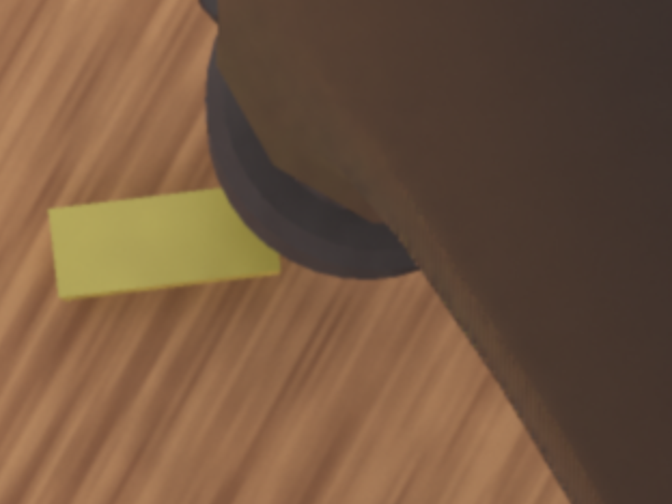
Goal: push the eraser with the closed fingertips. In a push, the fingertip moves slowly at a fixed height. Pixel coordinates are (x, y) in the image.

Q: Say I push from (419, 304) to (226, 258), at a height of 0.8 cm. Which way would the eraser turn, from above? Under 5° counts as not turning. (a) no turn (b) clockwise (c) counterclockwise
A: a
